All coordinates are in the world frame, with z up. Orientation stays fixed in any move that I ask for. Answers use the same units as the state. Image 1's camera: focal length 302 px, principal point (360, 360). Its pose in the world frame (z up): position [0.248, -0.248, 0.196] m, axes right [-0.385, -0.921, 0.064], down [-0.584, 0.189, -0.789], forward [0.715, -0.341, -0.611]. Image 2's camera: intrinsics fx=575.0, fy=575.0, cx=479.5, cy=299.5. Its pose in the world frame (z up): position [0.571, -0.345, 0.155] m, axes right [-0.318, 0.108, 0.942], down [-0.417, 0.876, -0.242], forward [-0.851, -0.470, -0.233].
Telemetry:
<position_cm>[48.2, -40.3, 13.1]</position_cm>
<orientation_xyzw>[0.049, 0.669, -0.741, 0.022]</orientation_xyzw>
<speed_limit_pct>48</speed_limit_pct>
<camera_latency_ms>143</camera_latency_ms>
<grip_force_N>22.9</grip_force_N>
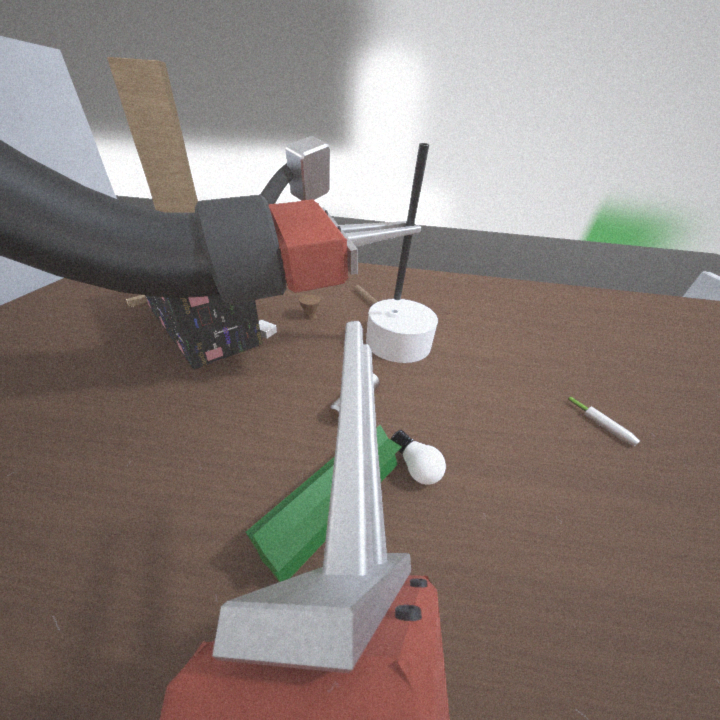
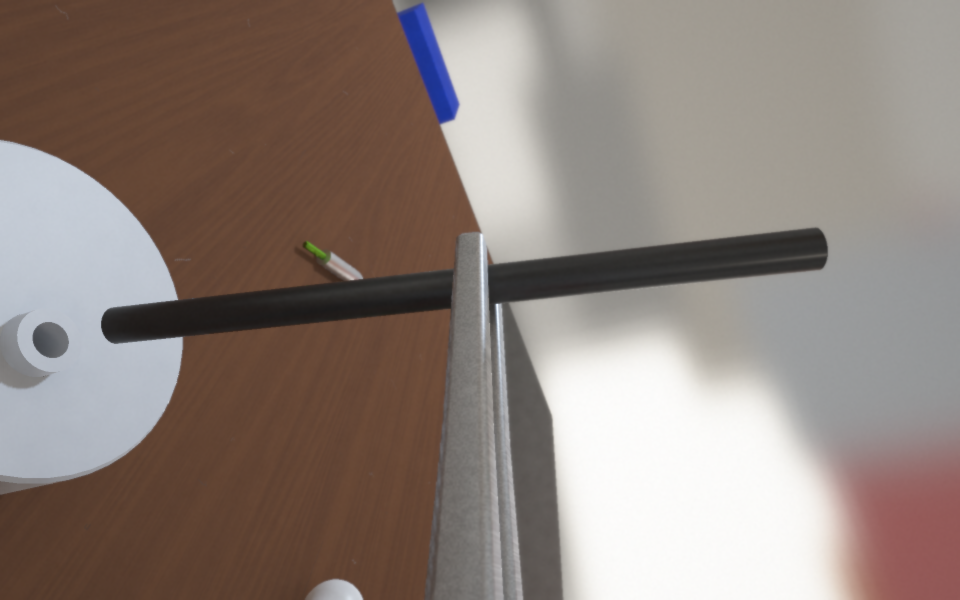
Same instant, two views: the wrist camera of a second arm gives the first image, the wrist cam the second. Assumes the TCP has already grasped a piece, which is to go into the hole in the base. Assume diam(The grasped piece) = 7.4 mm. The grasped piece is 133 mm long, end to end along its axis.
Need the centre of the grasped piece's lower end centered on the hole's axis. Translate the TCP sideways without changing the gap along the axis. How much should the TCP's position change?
[0.1, 0.0, 0.0]
